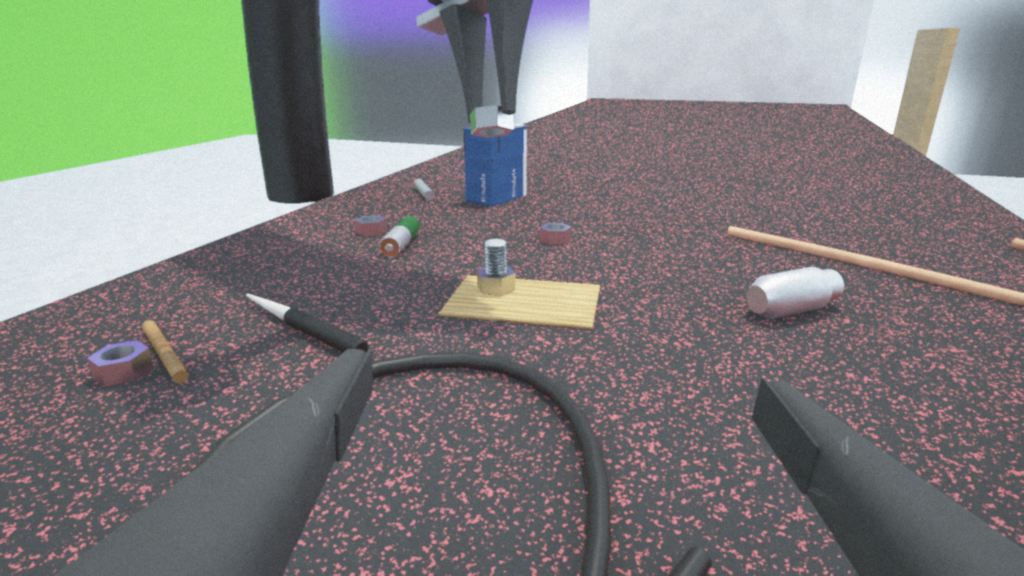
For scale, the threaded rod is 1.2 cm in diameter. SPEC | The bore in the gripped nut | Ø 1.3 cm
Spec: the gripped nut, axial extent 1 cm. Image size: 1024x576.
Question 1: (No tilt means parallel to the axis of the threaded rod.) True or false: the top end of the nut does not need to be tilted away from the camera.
True
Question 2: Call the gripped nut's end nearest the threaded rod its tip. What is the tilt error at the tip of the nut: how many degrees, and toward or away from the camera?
23° toward the camera
